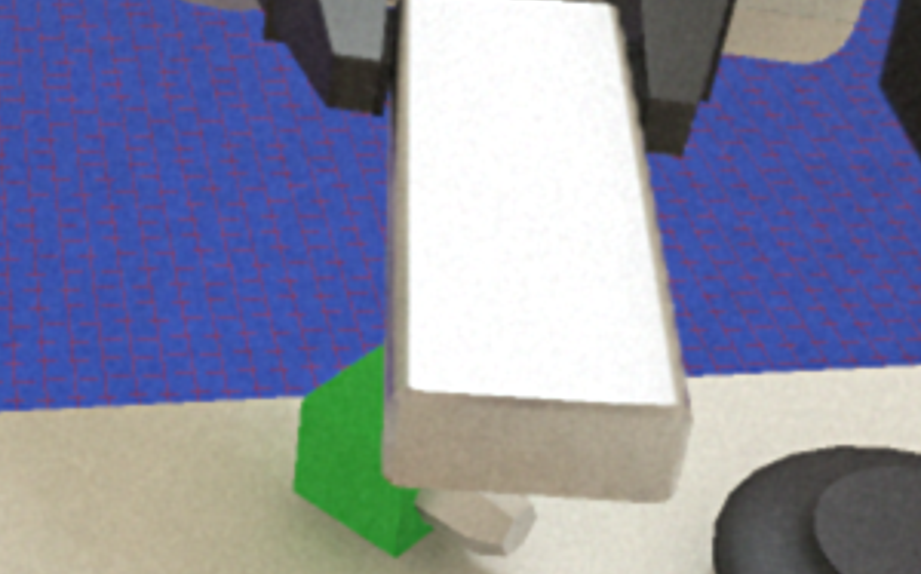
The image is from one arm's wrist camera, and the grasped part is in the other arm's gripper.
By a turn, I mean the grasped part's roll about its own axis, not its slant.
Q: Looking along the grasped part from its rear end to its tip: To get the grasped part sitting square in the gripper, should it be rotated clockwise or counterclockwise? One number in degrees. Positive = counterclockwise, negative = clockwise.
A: 4
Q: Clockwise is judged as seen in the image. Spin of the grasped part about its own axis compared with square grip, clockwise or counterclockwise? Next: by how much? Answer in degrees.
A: Counterclockwise, 4°
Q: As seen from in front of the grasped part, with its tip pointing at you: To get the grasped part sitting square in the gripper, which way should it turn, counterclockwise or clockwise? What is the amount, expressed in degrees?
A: Clockwise, 4°
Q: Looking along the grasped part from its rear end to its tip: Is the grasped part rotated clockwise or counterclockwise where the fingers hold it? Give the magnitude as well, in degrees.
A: Clockwise, 4°
